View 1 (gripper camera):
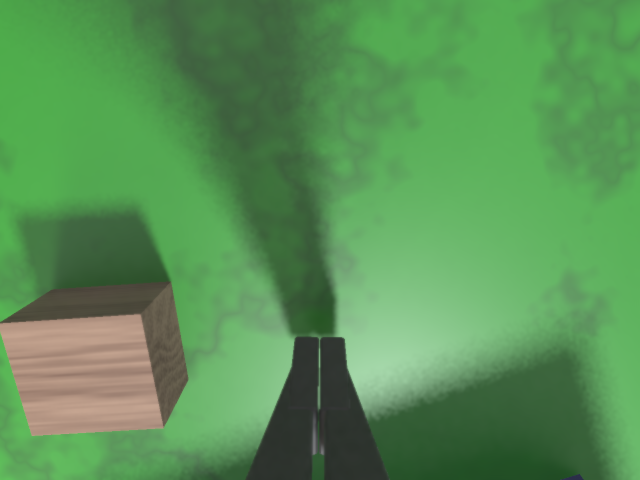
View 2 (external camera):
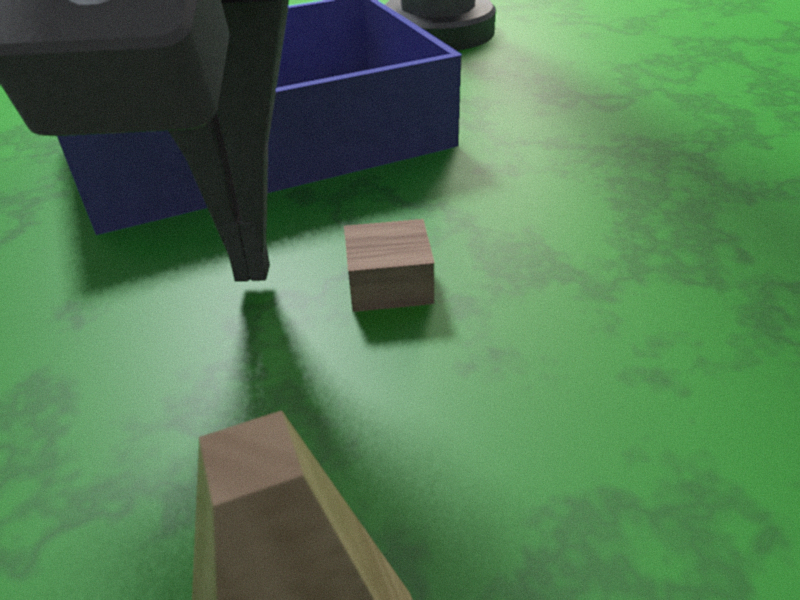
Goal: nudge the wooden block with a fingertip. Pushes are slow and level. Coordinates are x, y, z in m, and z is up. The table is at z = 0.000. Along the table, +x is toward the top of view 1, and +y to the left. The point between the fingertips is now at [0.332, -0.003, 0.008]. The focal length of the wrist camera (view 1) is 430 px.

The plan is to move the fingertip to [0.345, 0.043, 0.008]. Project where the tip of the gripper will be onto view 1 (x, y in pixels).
[142, 309]

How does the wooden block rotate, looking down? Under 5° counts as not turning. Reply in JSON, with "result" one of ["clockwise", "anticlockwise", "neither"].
{"result": "anticlockwise"}

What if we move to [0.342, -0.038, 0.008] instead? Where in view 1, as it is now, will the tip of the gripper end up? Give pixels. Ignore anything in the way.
[451, 323]

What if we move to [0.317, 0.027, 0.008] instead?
[209, 401]
